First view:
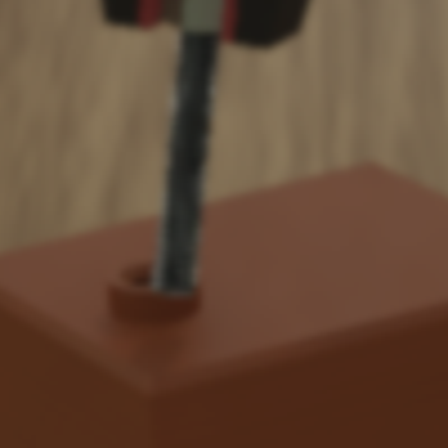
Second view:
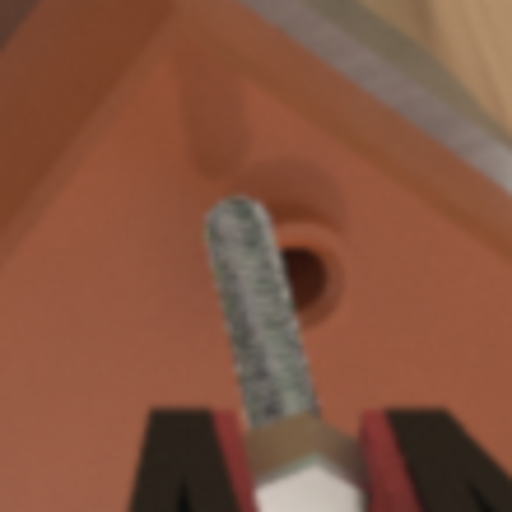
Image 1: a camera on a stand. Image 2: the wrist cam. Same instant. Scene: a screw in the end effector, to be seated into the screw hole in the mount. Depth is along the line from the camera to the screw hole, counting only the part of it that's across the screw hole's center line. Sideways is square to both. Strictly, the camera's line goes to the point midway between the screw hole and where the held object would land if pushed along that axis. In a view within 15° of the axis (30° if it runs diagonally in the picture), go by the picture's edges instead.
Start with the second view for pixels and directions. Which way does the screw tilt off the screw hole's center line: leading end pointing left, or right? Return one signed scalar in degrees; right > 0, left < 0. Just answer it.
9
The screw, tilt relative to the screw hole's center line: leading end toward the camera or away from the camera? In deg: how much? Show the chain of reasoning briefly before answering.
Leading end at (236, 222)
30 mm back along its center line: (297, 473)
If it were straight, that would be at (345, 407)
The difference has a component of 37.1 px away from the camera
At about 14.07 px/mm, that's 37.1 / 14.07 = 2.6 mm
Its tail end leans asin(2.6 / 30) = 5° that way, so its leading end points toward the camera
So: toward, 5 degrees
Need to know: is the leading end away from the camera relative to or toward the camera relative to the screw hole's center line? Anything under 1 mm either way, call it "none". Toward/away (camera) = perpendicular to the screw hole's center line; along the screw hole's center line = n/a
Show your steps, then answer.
The second view: leading end at (236, 222), screw hole at (295, 285)
The first view: leading end at (173, 291), screw hole at (153, 274)
Let g be the gap along the axis, d the offset away from the second view's camera, and s the offset to the right in the second view
s ≈ -1.5 mm
In the second view it looks -6.2 mm out along the axis: 0.47 g + 0.88 d + 0.01 s = -6.2
In the first view it looks -2.0 mm out along the axis: 0.94 g + 0.34 d - 0.03 s = -2.0
Solving: g = 0.5 mm, d = -7.3 mm
So: toward
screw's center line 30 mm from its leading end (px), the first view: (201, 18)
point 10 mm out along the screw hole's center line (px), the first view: (148, 188)
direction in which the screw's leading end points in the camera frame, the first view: [-0.06, 0.94, 0.34]
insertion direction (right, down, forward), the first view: [0.10, 0.90, 0.42]
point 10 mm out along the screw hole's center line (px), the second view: (331, 342)
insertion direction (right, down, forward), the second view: [-0.09, -0.22, 0.97]
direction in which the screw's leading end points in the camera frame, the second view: [0.00, -0.37, 0.93]
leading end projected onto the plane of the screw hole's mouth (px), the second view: (234, 220)
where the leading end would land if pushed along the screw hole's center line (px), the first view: (173, 295)
